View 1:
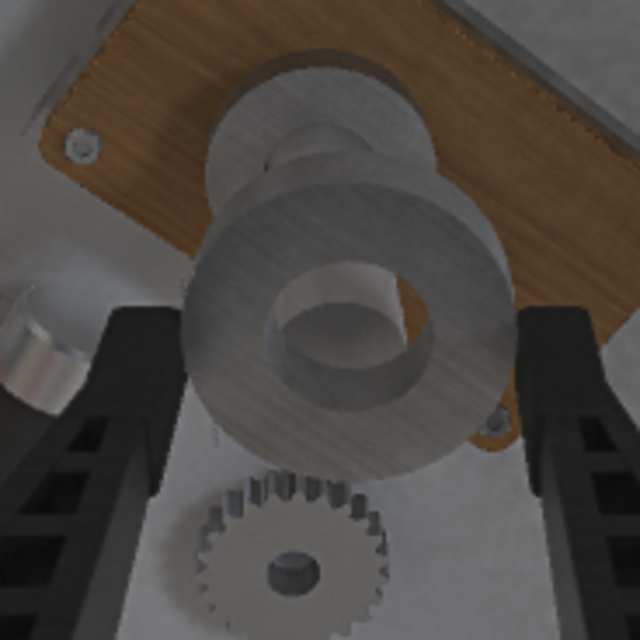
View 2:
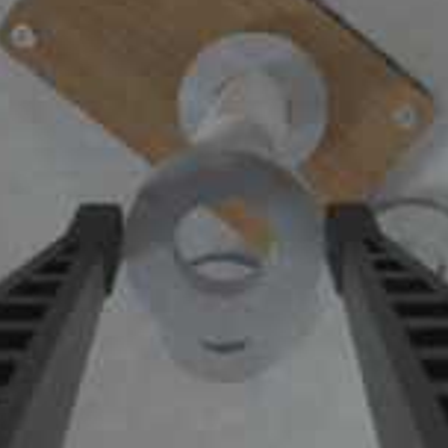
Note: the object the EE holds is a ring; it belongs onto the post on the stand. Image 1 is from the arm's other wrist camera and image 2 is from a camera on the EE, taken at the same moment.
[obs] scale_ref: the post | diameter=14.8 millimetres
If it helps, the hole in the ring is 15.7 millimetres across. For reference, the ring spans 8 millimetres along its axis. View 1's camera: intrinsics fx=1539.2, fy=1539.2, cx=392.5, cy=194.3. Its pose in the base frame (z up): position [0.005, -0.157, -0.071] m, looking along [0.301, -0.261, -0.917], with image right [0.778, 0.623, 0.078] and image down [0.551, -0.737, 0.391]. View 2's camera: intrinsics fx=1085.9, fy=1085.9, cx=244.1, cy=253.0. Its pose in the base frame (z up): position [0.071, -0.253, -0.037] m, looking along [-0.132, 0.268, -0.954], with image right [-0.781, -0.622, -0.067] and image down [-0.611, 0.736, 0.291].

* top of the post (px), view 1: [339, 364]
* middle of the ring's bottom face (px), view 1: [351, 298]
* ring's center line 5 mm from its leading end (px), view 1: [350, 321]
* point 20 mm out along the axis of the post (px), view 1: [349, 471]
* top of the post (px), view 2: [233, 159]
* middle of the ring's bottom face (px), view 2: [224, 233]
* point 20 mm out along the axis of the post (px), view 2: [223, 187]
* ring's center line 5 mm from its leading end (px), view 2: [224, 242]
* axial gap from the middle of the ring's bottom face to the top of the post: 6 mm
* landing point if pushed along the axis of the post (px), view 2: [227, 223]
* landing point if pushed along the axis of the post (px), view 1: [348, 270]
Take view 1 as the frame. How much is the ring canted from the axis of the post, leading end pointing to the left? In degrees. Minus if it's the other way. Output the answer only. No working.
-4
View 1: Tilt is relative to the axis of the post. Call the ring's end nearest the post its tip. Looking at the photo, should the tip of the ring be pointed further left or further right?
It should be pointed further left.
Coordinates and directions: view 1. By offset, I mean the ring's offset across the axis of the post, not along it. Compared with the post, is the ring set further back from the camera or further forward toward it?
Further forward
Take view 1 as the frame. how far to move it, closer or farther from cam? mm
farther, 11 mm
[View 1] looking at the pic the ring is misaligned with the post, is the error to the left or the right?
to the right
